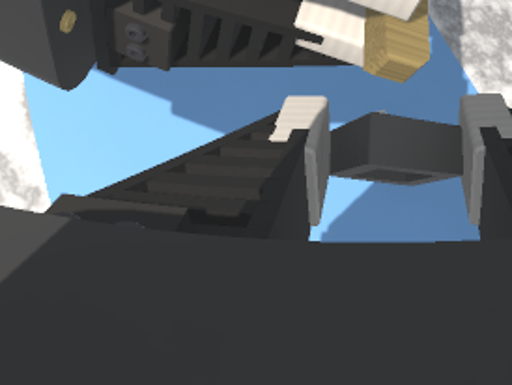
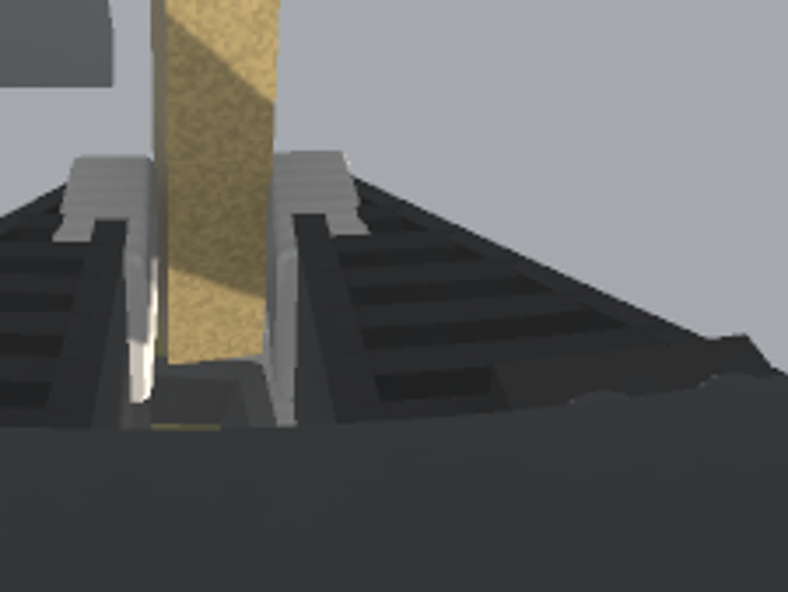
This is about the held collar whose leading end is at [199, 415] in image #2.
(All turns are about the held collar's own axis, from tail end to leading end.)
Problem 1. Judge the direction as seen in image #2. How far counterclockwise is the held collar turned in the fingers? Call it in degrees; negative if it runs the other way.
28.0

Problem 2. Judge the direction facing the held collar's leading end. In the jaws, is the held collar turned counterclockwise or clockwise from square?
Counterclockwise

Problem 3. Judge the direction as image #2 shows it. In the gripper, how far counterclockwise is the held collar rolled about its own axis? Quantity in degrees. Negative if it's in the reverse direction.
28.0
